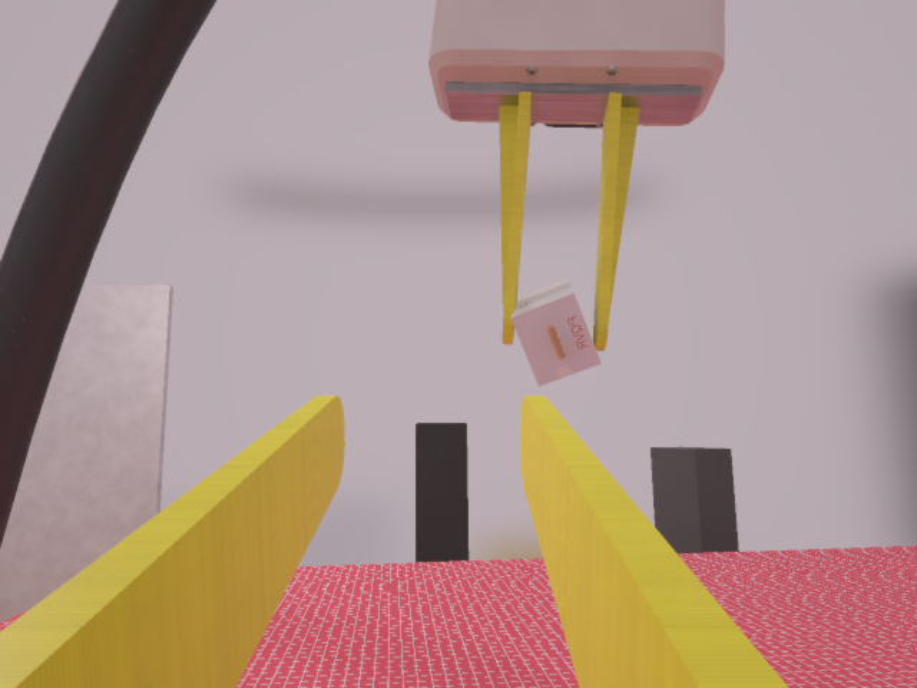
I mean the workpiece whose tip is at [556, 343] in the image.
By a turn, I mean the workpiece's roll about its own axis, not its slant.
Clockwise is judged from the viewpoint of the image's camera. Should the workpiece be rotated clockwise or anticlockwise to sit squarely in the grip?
Clockwise
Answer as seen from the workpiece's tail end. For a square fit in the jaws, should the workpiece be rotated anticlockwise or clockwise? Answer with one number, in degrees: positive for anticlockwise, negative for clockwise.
25
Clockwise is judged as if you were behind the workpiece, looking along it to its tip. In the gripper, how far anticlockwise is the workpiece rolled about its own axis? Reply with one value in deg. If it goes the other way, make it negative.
-25
